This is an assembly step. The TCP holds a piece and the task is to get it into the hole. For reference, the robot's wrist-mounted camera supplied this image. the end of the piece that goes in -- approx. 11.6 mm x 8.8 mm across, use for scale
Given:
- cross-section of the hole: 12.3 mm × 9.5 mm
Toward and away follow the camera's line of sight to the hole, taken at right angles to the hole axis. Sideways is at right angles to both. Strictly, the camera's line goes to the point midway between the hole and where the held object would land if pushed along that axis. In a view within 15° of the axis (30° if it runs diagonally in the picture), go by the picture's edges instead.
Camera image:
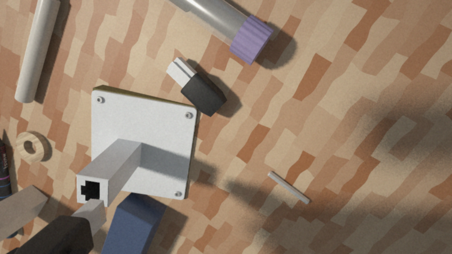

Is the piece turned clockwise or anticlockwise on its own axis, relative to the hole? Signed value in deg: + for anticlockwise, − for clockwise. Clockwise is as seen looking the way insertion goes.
9.5
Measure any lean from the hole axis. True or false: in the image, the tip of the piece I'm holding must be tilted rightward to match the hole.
False
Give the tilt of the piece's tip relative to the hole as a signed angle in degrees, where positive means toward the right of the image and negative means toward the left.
+6.6°
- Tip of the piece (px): [99, 209]
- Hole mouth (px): [92, 191]
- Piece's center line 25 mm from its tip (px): [57, 250]
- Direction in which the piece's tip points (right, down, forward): [0.14, -0.30, 0.95]
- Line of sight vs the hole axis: 43.2°
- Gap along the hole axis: 9.8 mm
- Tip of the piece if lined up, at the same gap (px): [81, 203]
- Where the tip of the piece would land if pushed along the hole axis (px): [108, 197]
